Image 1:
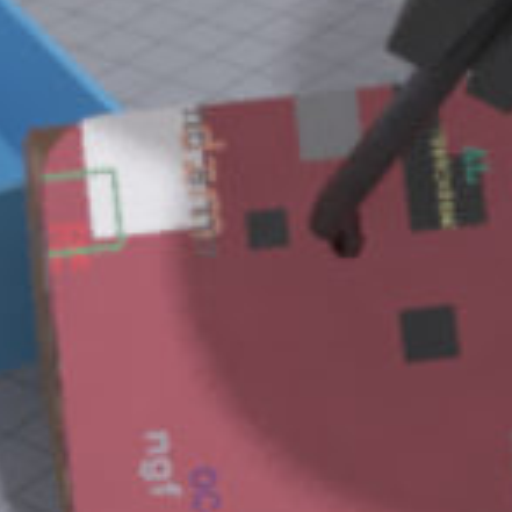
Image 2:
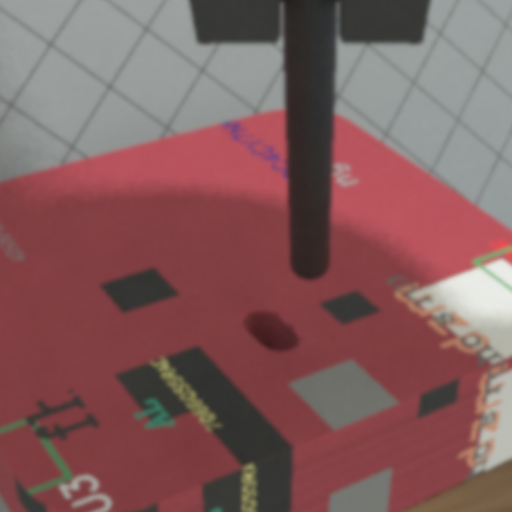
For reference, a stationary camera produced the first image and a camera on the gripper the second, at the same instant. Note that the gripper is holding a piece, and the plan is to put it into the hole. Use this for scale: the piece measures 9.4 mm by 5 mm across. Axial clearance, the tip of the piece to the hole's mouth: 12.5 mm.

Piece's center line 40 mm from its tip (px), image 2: (309, 54)
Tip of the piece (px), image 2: (309, 248)
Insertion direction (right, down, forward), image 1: [-0.08, 0.20, 0.98]
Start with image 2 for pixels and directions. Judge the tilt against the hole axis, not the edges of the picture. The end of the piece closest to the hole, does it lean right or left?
It leans right.
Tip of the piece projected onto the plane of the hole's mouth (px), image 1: (316, 217)
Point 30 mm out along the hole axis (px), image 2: (275, 124)
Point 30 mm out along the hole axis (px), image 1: (374, 222)
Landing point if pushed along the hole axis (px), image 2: (306, 327)
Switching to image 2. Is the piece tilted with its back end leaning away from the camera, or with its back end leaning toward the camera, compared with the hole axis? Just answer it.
Toward
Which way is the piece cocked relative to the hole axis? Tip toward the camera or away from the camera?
Away
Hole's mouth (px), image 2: (270, 329)
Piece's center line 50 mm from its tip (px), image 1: (460, 46)
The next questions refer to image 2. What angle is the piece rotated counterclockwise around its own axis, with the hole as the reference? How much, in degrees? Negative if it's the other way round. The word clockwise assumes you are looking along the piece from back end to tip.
-32.9
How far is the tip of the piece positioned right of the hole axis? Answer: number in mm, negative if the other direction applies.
+4.7
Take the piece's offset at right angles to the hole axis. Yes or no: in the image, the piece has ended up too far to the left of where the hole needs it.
No
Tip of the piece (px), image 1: (327, 215)
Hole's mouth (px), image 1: (345, 227)
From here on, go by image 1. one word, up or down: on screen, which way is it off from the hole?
up
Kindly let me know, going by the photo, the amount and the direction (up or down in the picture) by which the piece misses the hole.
Up, 1.6 mm
